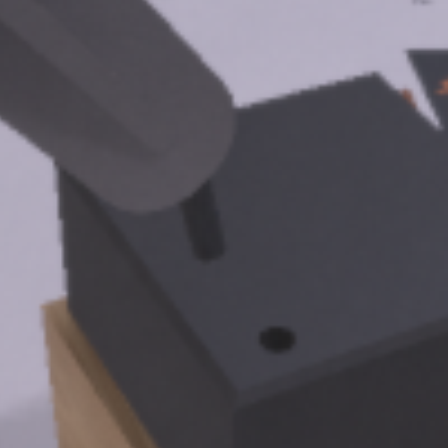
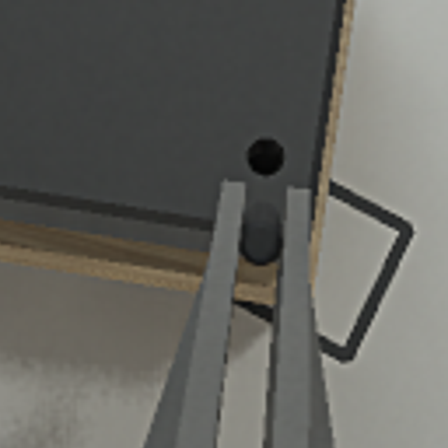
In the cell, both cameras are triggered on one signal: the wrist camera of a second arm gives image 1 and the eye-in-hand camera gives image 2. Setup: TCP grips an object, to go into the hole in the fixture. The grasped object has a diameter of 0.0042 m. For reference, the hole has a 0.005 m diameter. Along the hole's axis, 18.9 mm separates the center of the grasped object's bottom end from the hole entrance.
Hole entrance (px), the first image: (277, 339)
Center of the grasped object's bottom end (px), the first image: (209, 252)
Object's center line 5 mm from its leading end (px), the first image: (202, 221)
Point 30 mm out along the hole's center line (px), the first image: (287, 154)
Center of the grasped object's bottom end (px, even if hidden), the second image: (261, 219)
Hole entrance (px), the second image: (265, 156)
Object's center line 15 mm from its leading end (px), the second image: (261, 230)
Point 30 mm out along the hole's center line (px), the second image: (279, 116)
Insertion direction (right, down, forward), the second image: [-0.08, 0.32, 0.94]
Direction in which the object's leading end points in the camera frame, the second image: [-0.04, 0.15, 0.99]
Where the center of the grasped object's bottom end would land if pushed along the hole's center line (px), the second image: (254, 235)
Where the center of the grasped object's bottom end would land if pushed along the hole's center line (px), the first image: (209, 364)

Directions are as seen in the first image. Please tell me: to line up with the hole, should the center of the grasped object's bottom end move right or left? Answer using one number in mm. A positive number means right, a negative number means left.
8.7

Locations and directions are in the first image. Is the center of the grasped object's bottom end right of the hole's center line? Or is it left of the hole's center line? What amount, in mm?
8.7 mm left

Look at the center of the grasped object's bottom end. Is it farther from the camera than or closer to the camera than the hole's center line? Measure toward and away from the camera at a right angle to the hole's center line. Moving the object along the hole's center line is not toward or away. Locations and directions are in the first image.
Closer

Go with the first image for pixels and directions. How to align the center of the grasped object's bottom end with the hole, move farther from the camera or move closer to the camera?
Farther

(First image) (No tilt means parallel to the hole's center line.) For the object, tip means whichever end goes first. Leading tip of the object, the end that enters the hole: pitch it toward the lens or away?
Toward the lens

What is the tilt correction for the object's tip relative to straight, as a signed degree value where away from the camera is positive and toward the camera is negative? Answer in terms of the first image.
-4°

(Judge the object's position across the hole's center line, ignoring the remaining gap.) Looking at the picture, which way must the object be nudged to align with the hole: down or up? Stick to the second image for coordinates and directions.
Up
